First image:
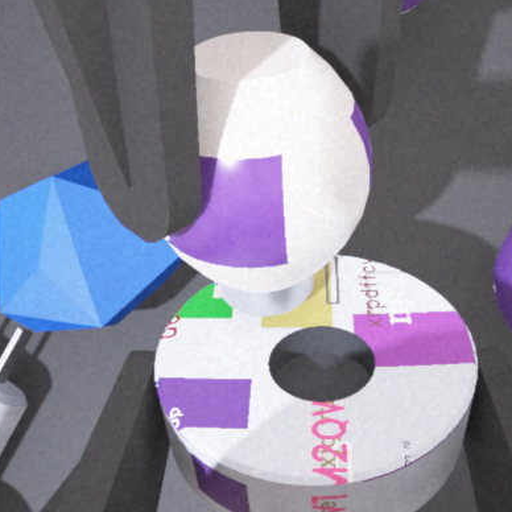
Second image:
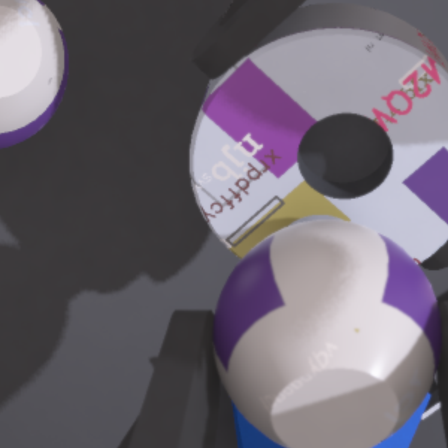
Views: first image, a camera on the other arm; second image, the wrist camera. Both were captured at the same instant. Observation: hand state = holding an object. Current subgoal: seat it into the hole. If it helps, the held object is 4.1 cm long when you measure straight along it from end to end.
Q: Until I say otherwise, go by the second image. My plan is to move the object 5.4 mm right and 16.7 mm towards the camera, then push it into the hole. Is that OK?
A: Not yet. Swing the object's back end 3 degrees left, pivoting on its tip. Then make that move, and guide it straight in.
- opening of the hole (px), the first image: (321, 362)
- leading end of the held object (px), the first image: (266, 284)
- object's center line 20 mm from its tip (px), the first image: (257, 184)
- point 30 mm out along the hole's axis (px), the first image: (321, 194)
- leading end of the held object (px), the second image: (318, 251)
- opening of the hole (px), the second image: (345, 157)
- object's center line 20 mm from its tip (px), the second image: (325, 320)
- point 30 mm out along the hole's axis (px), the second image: (355, 256)
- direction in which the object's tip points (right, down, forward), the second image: [-0.02, -0.33, 0.94]
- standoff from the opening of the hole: 2.9 mm
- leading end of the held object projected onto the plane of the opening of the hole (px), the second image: (318, 243)
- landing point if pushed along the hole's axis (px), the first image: (267, 297)
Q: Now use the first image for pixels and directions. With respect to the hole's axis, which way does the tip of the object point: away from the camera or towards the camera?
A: away
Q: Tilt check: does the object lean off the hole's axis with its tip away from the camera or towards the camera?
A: away
